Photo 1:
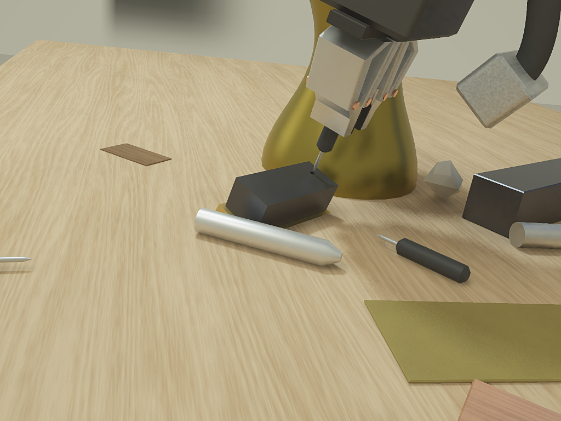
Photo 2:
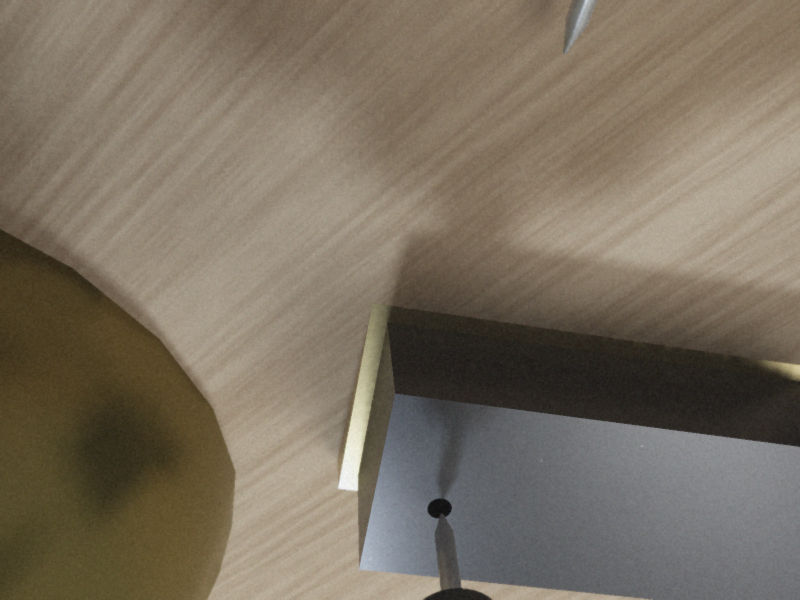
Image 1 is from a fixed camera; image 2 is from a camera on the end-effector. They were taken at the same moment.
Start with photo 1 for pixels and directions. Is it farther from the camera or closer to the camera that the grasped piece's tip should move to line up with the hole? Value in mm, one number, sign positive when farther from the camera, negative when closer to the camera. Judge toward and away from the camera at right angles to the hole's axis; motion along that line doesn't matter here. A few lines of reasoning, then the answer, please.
Photo 1: tip at [313, 171], hole at [312, 173]
Photo 2: tip at [441, 514], hole at [439, 508]
Let g be the gap along the axis, d the offset away from photo 1's camera, and s the offset to the right in photo 1
s ≈ 0.1 mm
In photo 1 it looks 1.2 mm out along the axis: 0.89 g + 0.46 d = 1.2
In photo 2 it looks 0.1 mm across the axis (right is positive): -0.98 d - 0.18 s = 0.1
Solving: g = 1.4 mm, d = -0.1 mm
Final answer: 0.1
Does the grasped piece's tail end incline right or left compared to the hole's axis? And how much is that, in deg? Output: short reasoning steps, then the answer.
Tip at [313, 171]
20 mm back along its center line: [326, 142]
If it were straight, that would be at [326, 142]
The difference has a component of 0.8 px left
At about 1.75 px/mm, that's 0.8 / 1.75 = 0.5 mm
Its tail end leans asin(0.5 / 20) = 1° that way, so its tip points right
Final answer: 1° left
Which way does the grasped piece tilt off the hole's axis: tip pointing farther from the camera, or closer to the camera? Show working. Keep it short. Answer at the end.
If it were straight, the grasped piece would be seen about 63° from end-on
It's seen about 65° from end-on
Its tail end leans 65 - 63 = 2° farther from the camera, so its tip points closer to the camera
Final answer: Closer
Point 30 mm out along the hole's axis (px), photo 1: [332, 129]
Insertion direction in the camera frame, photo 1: [-0.35, 0.77, 0.54]
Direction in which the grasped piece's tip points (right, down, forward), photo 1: [-0.33, 0.80, 0.51]
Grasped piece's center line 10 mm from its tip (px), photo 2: [449, 575]
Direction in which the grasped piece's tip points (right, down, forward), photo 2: [-0.04, -0.42, 0.91]
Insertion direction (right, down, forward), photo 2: [-0.06, -0.39, 0.92]
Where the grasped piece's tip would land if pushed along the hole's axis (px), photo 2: [440, 507]
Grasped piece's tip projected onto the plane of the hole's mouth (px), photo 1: [312, 173]
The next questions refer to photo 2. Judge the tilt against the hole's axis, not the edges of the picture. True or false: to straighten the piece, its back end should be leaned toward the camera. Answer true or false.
true
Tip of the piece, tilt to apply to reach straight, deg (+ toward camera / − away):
-2°
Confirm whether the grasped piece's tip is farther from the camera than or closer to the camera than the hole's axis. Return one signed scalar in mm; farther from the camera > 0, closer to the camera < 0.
-0.2
